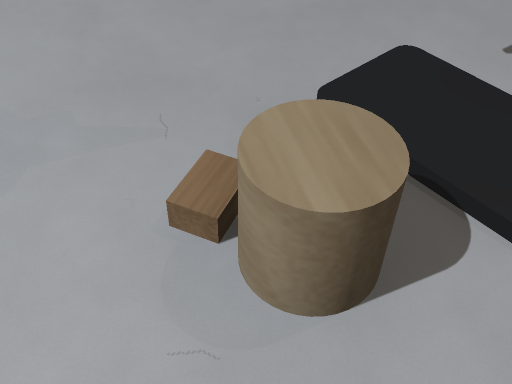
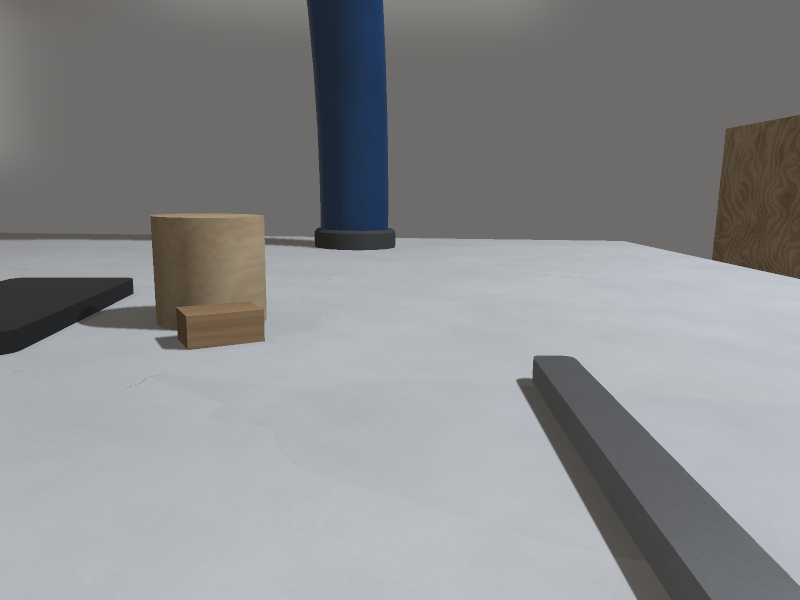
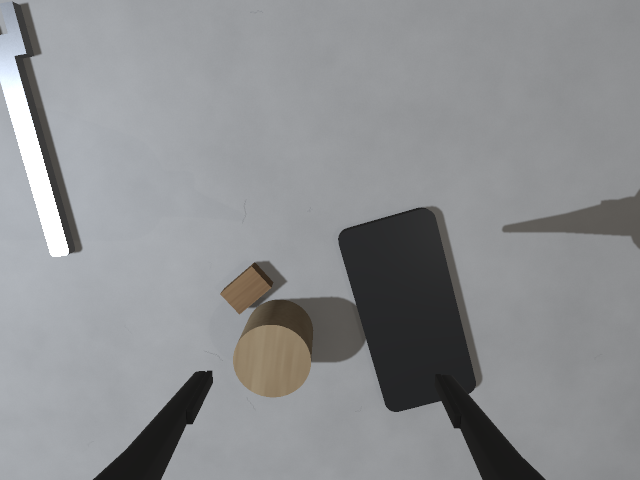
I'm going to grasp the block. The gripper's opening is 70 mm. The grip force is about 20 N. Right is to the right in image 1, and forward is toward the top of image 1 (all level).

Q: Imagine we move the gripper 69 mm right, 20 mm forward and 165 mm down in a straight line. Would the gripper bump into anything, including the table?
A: No
